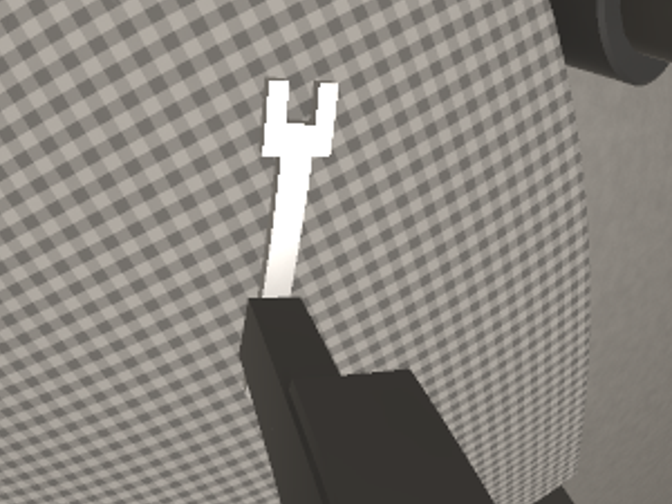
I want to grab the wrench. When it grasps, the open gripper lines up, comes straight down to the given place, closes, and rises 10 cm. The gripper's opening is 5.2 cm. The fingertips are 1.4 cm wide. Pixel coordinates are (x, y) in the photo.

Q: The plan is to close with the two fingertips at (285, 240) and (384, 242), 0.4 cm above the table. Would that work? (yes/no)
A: no
